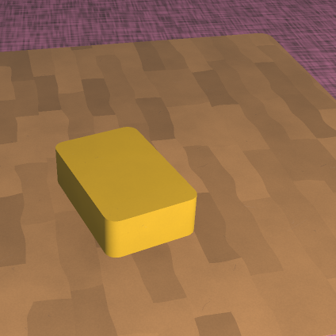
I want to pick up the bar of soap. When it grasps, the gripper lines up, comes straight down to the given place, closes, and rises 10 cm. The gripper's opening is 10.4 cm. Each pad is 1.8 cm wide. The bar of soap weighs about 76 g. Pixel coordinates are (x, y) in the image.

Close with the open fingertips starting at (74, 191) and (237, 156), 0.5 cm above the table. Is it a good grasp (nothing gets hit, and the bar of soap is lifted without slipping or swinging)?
No
